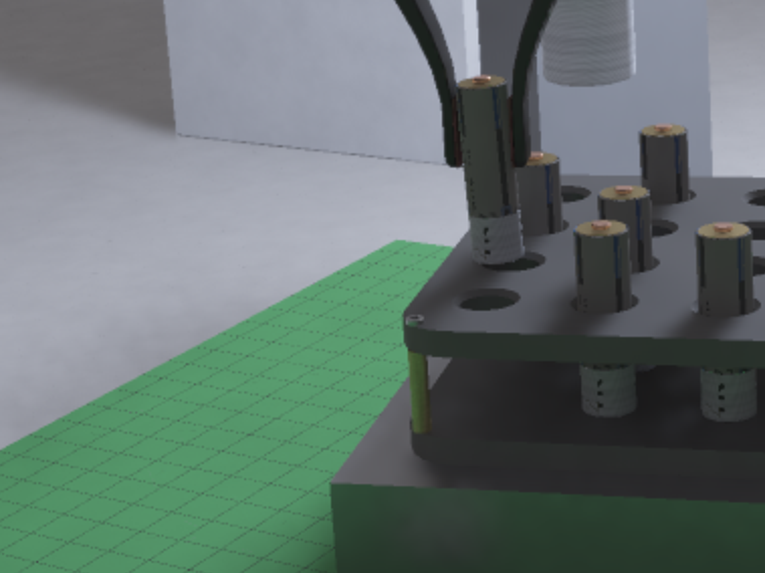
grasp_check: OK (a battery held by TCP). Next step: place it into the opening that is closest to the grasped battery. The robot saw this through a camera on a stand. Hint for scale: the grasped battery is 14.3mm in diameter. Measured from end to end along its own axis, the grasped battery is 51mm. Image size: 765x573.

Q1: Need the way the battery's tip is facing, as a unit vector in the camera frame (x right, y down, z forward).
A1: [0.10, 0.96, 0.25]
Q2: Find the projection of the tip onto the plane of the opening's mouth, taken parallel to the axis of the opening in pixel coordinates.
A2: (498, 262)
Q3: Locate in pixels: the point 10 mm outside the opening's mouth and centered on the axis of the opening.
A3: (511, 226)
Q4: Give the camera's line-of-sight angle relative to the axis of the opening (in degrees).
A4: 72°
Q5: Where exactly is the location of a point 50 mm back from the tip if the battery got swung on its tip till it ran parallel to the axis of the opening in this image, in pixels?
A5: (487, 81)
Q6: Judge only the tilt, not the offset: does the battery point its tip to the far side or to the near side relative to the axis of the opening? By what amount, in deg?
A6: near side, 1°
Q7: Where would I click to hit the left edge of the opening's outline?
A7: (486, 262)
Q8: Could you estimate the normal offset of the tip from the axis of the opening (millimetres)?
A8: 4 mm
